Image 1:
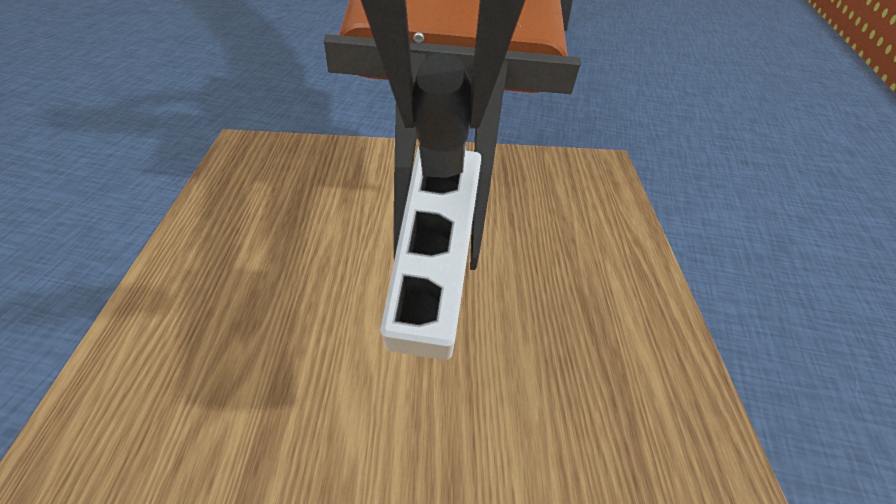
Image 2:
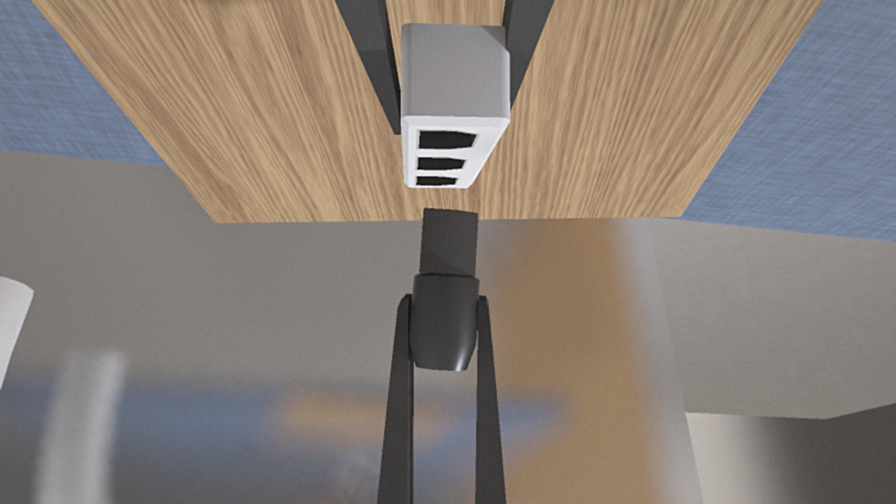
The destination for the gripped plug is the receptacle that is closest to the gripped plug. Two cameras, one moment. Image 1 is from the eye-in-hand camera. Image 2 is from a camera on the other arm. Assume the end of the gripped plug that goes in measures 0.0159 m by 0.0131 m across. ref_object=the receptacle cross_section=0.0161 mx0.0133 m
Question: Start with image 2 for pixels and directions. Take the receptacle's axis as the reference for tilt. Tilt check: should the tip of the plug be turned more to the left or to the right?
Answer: left

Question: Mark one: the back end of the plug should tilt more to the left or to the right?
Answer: right

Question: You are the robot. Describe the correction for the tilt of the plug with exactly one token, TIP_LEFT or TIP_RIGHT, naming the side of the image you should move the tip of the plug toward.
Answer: TIP_LEFT

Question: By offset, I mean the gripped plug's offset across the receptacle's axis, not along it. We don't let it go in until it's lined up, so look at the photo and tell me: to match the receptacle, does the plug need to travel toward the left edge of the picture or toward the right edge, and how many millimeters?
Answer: Toward the left edge, 0.9 mm

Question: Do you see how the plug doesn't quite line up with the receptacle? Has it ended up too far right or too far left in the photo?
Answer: It's ended up too far right.

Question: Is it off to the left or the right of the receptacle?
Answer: right

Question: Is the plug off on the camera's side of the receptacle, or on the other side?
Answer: the other side

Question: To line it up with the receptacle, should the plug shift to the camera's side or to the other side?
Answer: the camera's side

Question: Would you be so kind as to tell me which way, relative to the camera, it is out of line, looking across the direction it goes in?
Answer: Away from the camera

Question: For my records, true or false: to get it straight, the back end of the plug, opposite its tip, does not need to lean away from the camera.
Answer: False

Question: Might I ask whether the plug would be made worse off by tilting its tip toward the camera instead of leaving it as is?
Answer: No

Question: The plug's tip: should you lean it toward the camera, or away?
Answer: toward
